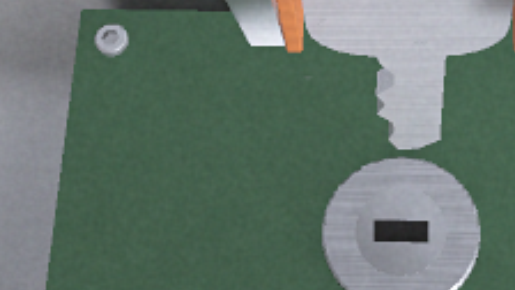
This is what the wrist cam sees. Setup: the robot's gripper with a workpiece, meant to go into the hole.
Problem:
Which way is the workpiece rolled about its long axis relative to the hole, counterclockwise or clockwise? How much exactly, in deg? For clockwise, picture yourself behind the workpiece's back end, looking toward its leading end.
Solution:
Counterclockwise, 1.1 degrees
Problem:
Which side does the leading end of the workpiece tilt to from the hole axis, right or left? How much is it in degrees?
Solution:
Left, 0.1 degrees
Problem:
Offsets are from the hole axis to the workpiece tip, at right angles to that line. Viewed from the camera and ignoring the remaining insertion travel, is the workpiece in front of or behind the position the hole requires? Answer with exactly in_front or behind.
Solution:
in_front
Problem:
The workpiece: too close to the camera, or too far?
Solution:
Too close
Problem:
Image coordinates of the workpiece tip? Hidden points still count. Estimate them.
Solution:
(407, 138)
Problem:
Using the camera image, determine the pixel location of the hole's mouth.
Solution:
(401, 231)
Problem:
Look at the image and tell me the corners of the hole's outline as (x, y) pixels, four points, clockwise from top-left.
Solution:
(374, 219), (428, 220), (428, 242), (373, 241)
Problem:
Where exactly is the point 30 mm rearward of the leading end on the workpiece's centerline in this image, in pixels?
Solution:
(407, 27)
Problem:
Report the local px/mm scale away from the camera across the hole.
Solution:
6.7
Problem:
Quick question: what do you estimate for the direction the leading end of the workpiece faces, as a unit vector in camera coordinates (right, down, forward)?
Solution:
[-0.01, 0.38, 0.92]
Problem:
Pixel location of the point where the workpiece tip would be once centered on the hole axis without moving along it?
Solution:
(398, 133)
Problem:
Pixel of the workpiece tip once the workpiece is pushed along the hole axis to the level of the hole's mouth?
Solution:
(407, 235)
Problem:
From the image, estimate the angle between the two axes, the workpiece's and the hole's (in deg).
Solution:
0.1 degrees
